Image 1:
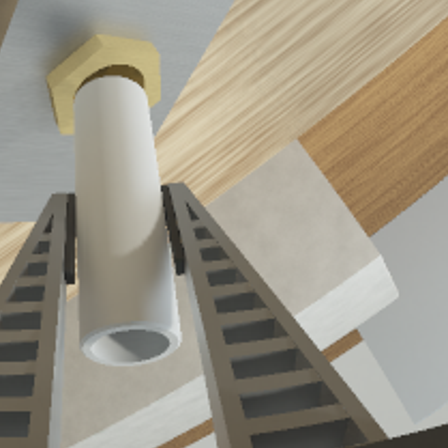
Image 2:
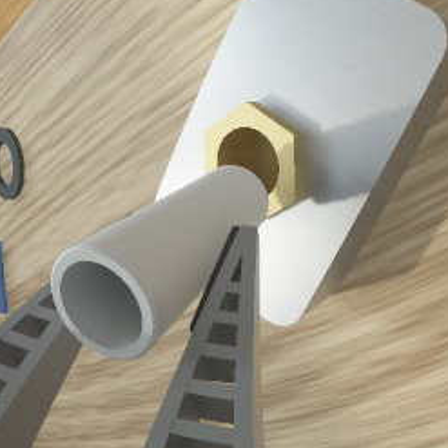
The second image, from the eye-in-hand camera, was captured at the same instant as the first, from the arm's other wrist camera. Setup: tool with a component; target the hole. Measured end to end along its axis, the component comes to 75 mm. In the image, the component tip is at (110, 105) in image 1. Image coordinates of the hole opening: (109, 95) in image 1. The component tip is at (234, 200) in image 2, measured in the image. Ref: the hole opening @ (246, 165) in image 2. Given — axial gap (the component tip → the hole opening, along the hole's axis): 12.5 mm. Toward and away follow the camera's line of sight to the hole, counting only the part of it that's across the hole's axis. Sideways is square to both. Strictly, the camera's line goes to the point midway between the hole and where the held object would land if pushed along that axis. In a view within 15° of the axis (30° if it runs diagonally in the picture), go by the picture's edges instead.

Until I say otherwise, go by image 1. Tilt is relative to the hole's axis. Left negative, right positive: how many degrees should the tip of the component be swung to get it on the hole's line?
-16°
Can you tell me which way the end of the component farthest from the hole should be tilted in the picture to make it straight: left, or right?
Right
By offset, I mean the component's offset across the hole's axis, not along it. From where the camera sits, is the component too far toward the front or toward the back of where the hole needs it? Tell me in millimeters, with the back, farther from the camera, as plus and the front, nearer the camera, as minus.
-10 mm
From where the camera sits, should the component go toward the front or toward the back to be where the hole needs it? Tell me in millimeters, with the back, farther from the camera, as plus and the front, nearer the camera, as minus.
+10 mm
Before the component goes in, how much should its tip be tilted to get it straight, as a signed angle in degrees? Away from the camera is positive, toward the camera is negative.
-9°
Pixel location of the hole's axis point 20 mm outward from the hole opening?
(134, 139)
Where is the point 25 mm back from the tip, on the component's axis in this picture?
(116, 169)
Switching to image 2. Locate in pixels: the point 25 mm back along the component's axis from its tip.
(203, 224)
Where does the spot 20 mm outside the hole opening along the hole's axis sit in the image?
(207, 171)
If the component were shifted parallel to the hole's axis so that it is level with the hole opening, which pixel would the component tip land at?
(257, 194)
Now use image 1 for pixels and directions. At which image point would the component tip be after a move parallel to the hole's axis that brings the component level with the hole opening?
(95, 77)
